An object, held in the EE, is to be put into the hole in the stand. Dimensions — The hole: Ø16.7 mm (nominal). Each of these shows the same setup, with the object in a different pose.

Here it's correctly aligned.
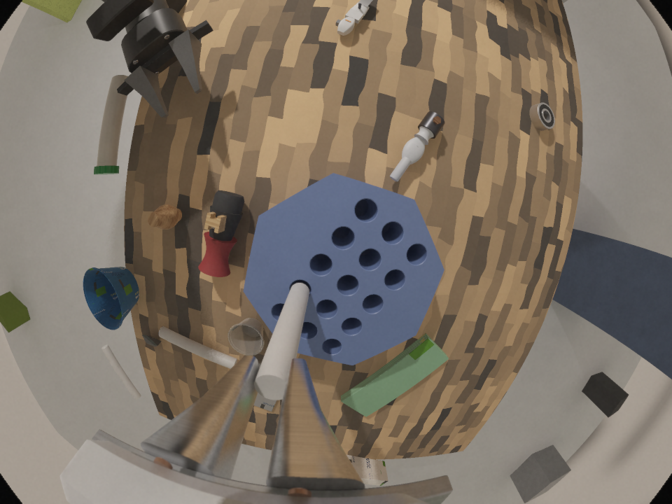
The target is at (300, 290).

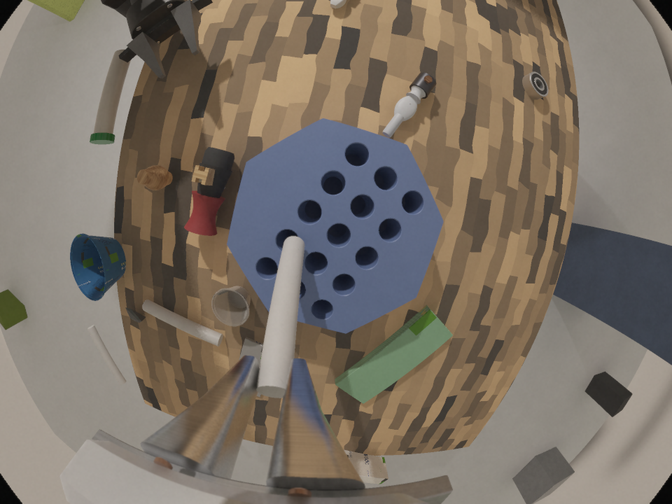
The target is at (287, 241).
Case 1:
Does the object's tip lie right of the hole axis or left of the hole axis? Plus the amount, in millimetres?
5.7 mm right

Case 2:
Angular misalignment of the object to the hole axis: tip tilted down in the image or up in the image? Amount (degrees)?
25 degrees up

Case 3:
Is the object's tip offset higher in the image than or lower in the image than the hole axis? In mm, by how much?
1.4 mm lower

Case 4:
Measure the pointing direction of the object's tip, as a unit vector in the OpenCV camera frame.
[-0.03, -0.61, 0.79]

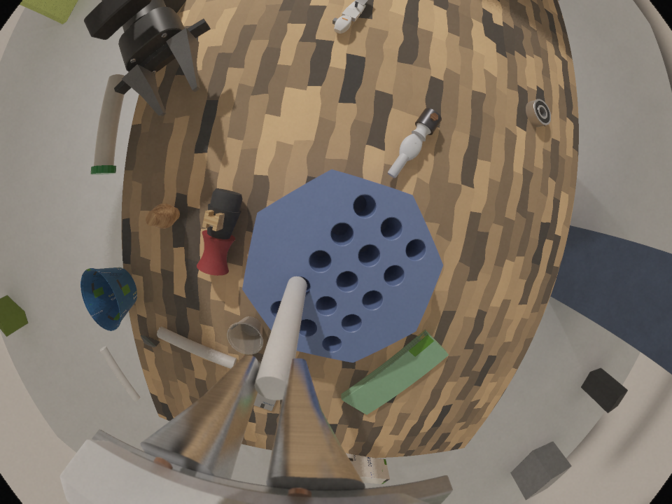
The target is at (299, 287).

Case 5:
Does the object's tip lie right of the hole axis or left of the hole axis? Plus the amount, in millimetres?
2.2 mm left

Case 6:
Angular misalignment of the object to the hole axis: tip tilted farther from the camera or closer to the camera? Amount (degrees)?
3 degrees closer

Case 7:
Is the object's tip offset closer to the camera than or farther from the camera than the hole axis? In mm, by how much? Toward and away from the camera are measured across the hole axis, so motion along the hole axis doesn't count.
2.3 mm closer

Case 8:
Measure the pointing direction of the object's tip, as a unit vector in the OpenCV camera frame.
[-0.04, -0.29, 0.96]

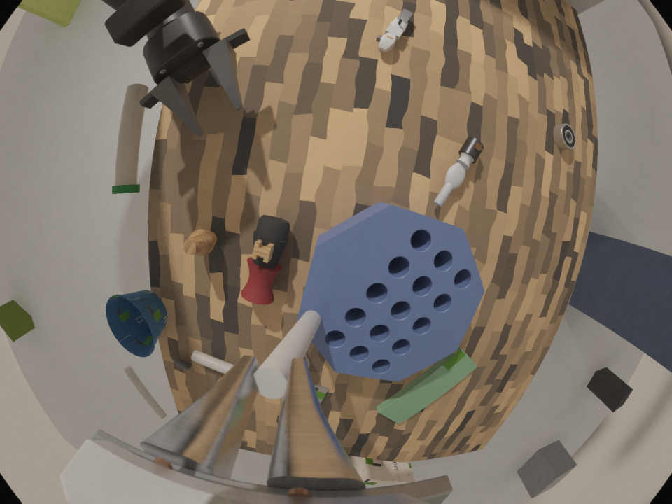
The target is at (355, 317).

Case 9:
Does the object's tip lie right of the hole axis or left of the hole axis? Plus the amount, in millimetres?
34.6 mm left

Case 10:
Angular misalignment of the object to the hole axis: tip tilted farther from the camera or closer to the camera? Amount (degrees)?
14 degrees farther

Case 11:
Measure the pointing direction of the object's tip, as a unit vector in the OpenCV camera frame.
[0.07, 0.01, 1.00]

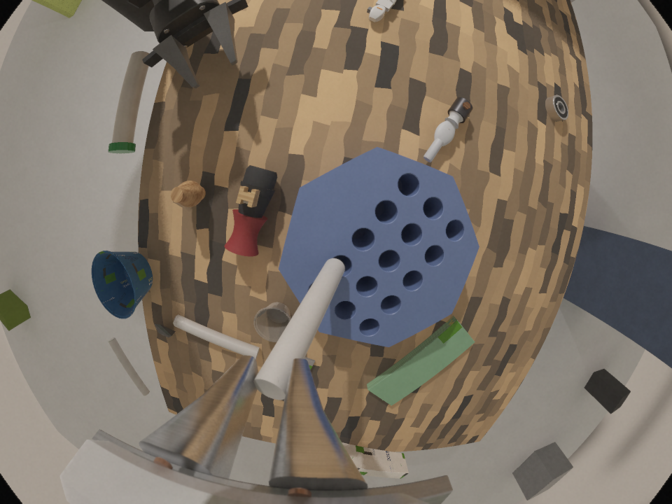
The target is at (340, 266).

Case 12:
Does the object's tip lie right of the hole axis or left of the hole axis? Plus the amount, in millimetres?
4.0 mm left

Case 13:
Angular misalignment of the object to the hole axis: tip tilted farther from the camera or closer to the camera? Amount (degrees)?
12 degrees closer

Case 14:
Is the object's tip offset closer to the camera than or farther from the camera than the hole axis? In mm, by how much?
2.2 mm closer

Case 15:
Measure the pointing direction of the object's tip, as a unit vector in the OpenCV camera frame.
[0.26, -0.44, 0.86]
